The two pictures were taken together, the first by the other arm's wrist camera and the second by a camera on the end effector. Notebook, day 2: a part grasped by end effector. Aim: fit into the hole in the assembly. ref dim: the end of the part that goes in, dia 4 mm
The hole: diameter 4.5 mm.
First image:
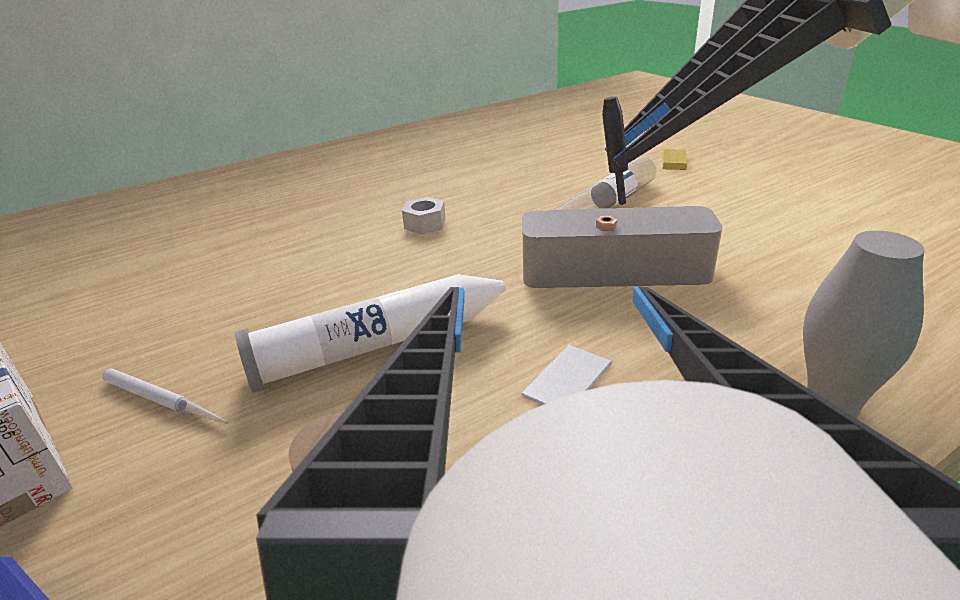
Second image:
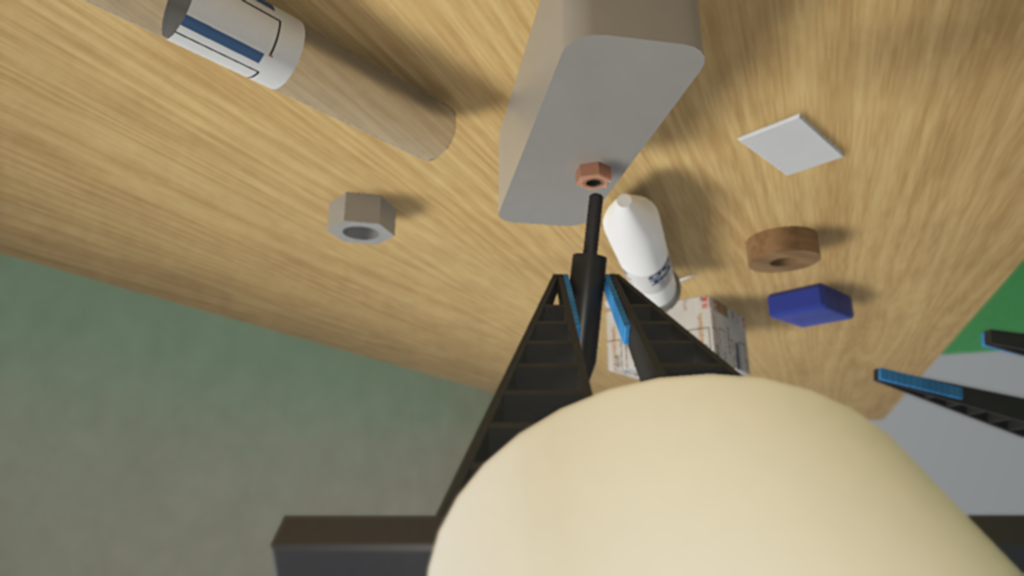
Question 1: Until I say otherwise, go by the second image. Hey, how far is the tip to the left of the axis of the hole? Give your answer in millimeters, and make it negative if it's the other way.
-0.7
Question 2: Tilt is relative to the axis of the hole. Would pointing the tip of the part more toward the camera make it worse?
Yes
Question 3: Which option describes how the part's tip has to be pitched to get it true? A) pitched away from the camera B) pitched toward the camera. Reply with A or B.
A
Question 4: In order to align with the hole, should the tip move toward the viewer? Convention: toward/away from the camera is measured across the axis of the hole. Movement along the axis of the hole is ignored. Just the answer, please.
No
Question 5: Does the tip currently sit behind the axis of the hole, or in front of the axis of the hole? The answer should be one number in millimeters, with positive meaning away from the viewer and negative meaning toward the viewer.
-8.1
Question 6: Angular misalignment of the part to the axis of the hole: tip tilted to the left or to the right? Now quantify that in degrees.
8° right
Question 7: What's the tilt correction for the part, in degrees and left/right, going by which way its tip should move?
8° left
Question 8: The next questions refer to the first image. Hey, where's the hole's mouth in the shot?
(606, 219)
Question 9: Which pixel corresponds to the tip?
(622, 203)
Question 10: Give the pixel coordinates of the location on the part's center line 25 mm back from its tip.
(617, 156)
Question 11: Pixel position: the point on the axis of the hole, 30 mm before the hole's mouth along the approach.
(610, 164)
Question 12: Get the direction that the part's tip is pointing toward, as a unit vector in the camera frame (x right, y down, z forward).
[0.21, 0.87, 0.44]
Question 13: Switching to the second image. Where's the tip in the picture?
(596, 194)
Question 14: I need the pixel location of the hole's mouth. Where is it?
(593, 182)
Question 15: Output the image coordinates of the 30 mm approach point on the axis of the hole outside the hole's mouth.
(597, 279)
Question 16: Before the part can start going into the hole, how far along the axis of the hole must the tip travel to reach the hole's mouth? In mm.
7.7 mm
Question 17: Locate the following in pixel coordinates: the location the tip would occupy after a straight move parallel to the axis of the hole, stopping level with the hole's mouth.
(595, 170)
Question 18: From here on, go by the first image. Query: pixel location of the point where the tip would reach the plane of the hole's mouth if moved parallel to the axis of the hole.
(621, 217)
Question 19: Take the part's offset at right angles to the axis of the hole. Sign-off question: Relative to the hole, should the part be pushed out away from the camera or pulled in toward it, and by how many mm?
In toward the camera, 3.1 mm
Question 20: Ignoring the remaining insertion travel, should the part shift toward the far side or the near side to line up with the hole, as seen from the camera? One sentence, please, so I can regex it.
It should shift toward the near side.
